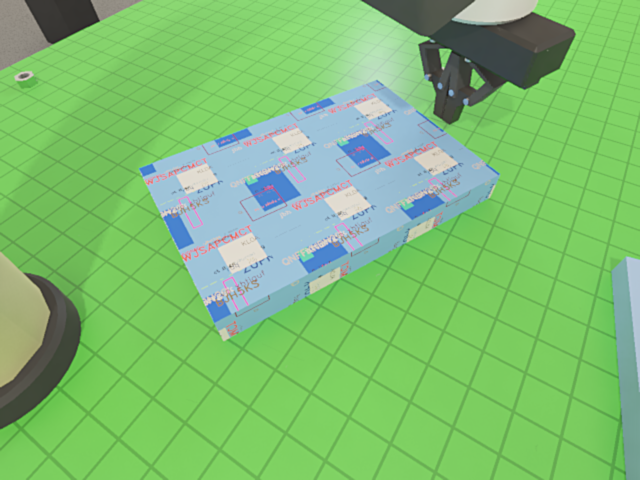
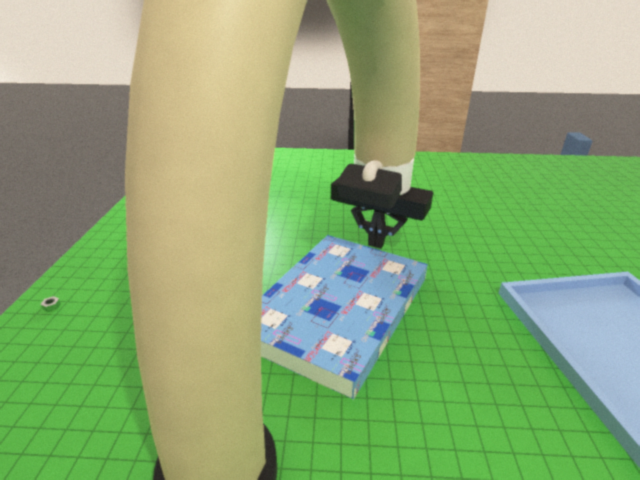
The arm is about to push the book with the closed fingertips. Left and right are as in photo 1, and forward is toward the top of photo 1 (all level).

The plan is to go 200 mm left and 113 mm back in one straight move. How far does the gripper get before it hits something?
About 21 mm
